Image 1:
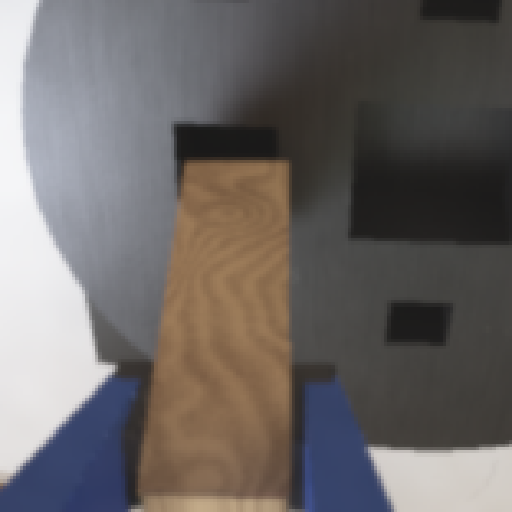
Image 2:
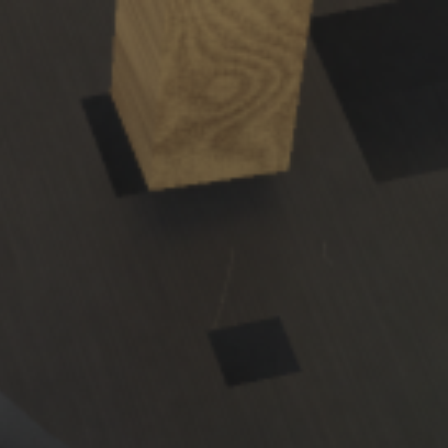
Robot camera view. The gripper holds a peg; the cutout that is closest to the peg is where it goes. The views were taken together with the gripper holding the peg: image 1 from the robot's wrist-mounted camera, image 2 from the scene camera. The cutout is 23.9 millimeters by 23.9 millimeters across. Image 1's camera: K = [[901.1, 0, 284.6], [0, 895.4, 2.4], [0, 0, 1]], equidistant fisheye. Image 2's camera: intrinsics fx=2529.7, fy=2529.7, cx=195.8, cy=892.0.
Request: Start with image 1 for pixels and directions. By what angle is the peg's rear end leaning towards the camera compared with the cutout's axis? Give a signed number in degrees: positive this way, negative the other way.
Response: 1
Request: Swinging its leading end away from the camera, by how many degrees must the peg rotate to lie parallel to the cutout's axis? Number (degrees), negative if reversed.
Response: -1
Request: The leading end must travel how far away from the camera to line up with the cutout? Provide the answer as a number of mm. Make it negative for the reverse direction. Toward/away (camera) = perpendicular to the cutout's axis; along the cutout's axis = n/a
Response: -5
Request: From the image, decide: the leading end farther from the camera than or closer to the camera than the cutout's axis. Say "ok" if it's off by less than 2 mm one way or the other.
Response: Farther
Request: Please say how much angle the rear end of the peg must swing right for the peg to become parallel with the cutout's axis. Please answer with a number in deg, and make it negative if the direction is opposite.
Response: -5
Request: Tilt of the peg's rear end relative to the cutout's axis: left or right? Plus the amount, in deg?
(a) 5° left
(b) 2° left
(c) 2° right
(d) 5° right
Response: d
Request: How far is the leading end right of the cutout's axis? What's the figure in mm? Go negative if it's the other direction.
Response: 5
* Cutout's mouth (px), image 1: [225, 166]
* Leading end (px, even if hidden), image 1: [238, 199]
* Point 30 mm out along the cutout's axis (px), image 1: [205, 253]
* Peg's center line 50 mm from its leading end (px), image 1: [227, 361]
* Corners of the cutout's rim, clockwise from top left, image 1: [172, 121], [276, 128], [276, 209], [177, 202]
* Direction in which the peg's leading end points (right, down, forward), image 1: [0.00, -0.44, 0.90]
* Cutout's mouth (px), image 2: [167, 133]
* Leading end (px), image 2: [198, 135]
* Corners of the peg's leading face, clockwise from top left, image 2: [116, 99], [242, 82], [281, 171], [152, 190]
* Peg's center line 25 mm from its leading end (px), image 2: [211, 8]
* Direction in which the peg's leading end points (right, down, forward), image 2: [-0.08, 0.53, 0.84]
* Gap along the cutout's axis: 4 mm
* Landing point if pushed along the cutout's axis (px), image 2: [198, 155]
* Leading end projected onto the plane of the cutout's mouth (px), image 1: [240, 188]
